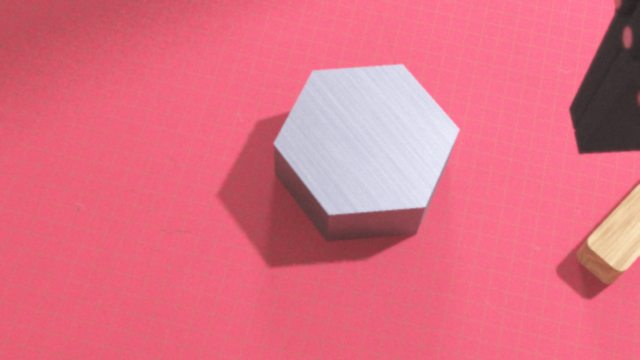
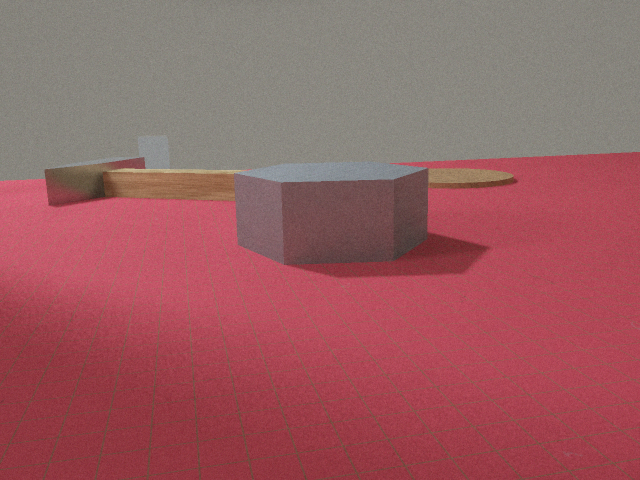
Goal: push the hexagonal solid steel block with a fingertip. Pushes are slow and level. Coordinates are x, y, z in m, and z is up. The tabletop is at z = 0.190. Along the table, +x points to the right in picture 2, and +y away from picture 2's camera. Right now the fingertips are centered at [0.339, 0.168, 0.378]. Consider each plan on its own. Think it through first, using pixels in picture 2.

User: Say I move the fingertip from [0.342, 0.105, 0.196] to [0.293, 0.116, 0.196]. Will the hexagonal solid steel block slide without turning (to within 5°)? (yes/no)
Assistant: Center of mass: [332, 206]
Path: [440, 217] to [335, 215]
Looking along the push, its line passes 0.029 m right of the center of mass.
Pushing on the right turns it counterclockwise.
Answer: no

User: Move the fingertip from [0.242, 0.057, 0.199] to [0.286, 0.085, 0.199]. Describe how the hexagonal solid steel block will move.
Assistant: Center of mass: [332, 206]
Path: [210, 238] to [323, 222]
Looking along the push, its line passes 0.001 m left of the center of mass.
That leaves almost no lever to turn it.
Answer: It slides along with almost no turn.

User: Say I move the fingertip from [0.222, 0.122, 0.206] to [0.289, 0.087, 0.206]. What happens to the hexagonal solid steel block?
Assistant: Center of mass: [332, 206]
Path: [193, 198] to [328, 207]
Looking along the push, its line passes 0.001 m right of the center of mass.
That leaves almost no lever to turn it.
Answer: It slides along with almost no turn.

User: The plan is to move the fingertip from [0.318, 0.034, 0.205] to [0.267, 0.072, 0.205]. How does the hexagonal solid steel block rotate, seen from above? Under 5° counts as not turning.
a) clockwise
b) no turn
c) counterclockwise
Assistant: Center of mass: [332, 206]
Path: [412, 231] to [276, 215]
Looking along the push, its line passes 0.026 m left of the center of mass.
Pushing on the left turns it clockwise.
Answer: a

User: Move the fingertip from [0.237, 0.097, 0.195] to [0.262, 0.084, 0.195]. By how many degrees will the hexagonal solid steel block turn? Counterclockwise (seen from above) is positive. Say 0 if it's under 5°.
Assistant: Center of mass: [332, 206]
Path: [214, 229] to [267, 234]
Looking along the push, its line passes 0.015 m right of the center of mass.
Pushing on the right turns it counterclockwise.
Answer: 12

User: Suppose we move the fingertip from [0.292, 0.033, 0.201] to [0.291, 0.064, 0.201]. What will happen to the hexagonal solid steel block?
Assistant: Center of mass: [332, 206]
Path: [340, 245] to [334, 228]
The line of the push goes through the center of mass.
That leaves almost no lever to turn it.
Answer: It slides along with almost no turn.

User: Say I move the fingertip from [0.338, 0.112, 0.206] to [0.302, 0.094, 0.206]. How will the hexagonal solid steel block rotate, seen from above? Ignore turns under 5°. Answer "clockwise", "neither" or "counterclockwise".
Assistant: Center of mass: [332, 206]
Path: [429, 196] to [358, 203]
Looking along the push, its line passes 0.001 m right of the center of mass.
That leaves almost no lever to turn it.
Answer: neither

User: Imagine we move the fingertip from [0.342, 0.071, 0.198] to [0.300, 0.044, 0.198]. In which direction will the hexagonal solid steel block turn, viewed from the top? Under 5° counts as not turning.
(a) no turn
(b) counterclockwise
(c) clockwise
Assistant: Center of mass: [332, 206]
Path: [457, 229] to [359, 246]
Looking along the push, its line passes 0.041 m left of the center of mass.
Pushing on the left turns it clockwise.
Answer: c
